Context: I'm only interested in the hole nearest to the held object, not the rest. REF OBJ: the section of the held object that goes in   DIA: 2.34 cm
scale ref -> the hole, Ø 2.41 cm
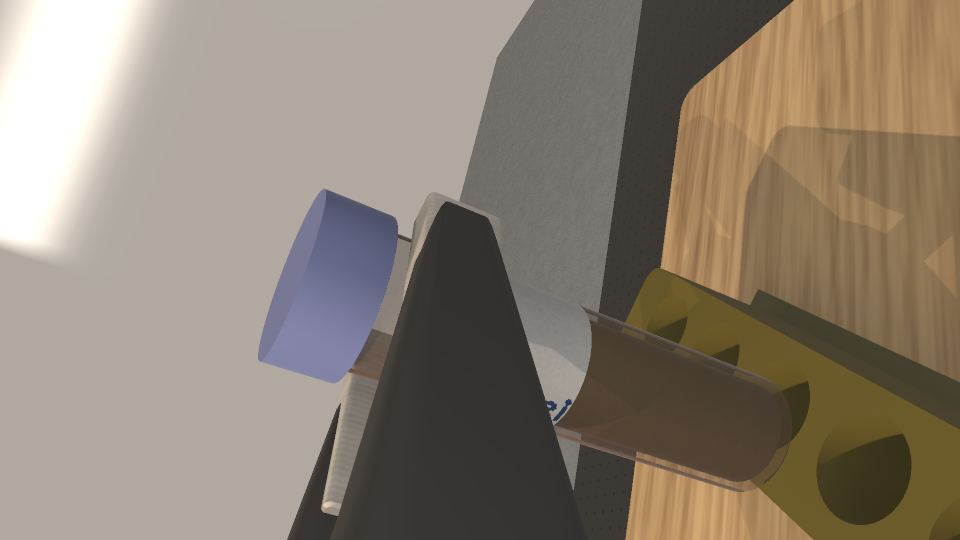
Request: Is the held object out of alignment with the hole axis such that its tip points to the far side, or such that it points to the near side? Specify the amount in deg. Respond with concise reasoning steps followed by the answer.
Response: If it were straight, the held object would be seen about 51° from end-on
It's seen about 46° from end-on
Its tail end leans 51 - 46 = 5° to the near side, so its tip points to the far side
Answer: 5° to the far side

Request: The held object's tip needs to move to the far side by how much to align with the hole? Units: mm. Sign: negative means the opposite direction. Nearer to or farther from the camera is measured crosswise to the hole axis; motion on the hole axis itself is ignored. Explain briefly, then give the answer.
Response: Tip at (747, 433), hole at (860, 467)
Gap along the axis ≈ 31.2 mm
Pushed straight in, it lands at (865, 475)
Its miss has a component of 6.6 px to the near side
Scale that way ≈ 3.96 px/mm
Offset = 6.6 / 3.96 = 1.7 mm
Answer: +1.7
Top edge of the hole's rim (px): (876, 413)
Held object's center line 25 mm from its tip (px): (649, 399)
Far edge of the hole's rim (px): (819, 452)
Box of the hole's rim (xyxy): [816, 412, 911, 524]
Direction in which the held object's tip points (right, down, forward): [0.87, 0.34, 0.35]
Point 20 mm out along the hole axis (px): (787, 441)
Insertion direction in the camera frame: [0.90, 0.35, 0.26]
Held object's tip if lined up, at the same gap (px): (744, 425)
